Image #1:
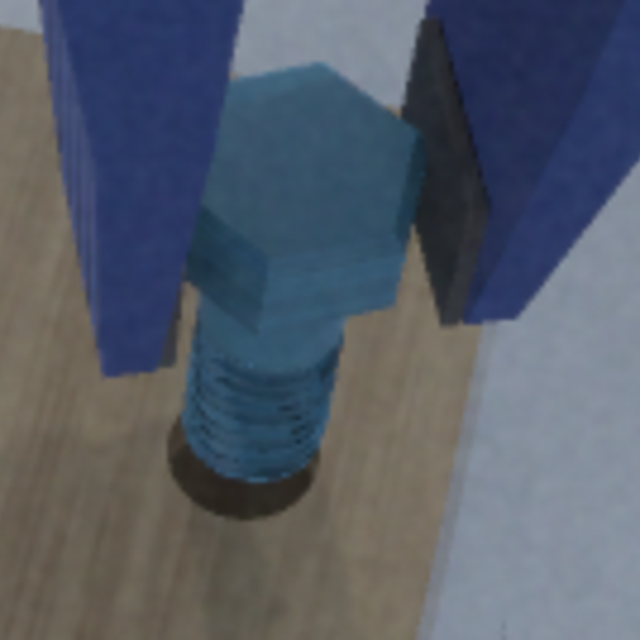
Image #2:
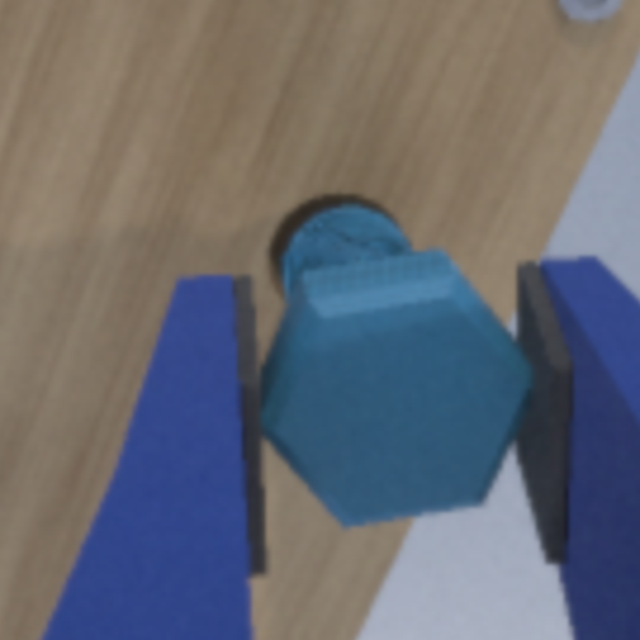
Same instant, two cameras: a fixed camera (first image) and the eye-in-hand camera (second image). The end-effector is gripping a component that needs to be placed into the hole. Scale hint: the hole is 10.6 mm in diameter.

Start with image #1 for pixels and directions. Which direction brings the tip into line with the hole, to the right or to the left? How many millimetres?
Left, 0.4 mm
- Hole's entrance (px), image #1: x=243, y=452
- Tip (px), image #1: x=253, y=425
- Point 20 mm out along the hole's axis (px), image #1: x=261, y=300
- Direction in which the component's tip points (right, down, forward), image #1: [-0.06, 0.57, 0.82]
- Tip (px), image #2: x=348, y=268
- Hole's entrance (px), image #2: x=337, y=259
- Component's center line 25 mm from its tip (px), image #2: x=391, y=385
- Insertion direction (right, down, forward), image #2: [0.03, -0.44, 0.90]
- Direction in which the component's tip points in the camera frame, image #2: [-0.01, -0.37, 0.93]
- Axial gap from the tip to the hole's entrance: 2.9 mm
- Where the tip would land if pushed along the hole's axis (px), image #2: x=345, y=253
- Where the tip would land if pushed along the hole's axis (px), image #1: x=250, y=445
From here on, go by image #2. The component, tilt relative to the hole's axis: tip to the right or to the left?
Left
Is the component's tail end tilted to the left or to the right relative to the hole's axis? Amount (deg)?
Right, 3.1°
